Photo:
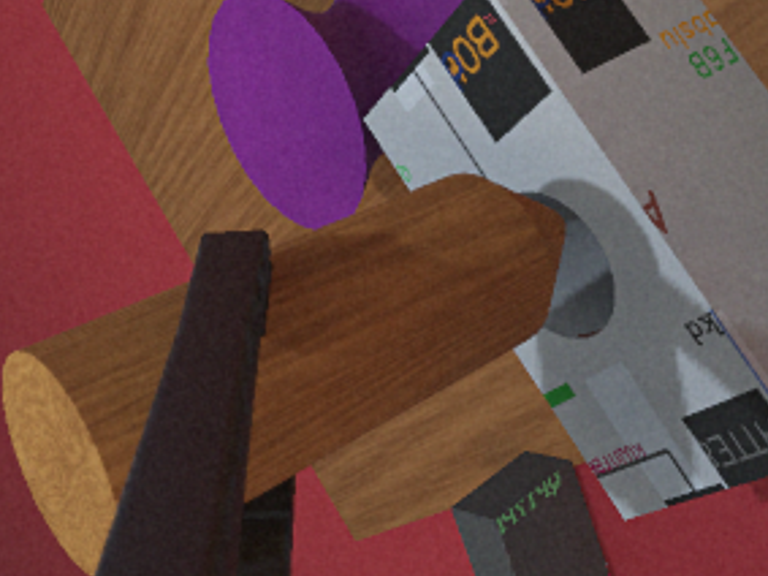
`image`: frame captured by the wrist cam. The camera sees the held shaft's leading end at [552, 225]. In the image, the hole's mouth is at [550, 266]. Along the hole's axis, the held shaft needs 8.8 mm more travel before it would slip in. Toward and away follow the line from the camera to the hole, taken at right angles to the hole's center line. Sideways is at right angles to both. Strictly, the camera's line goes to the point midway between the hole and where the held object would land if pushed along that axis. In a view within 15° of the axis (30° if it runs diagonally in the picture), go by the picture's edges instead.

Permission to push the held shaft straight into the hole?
Not yet. Swing the held shaft's tail end 4° down in the image and 4° away from the camera, pivoting on its tip. Shift the held shaft 6.4 mm down in the image and 17.5 mm away from the camera. Then guide it straight in.
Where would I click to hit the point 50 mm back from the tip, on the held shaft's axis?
[347, 325]
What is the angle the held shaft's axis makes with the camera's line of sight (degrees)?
46°
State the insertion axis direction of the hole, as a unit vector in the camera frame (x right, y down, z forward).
[0.74, -0.36, 0.57]
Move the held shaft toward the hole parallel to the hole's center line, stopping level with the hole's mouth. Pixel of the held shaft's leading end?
[582, 207]
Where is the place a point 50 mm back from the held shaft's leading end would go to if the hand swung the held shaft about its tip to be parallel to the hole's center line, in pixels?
[348, 348]
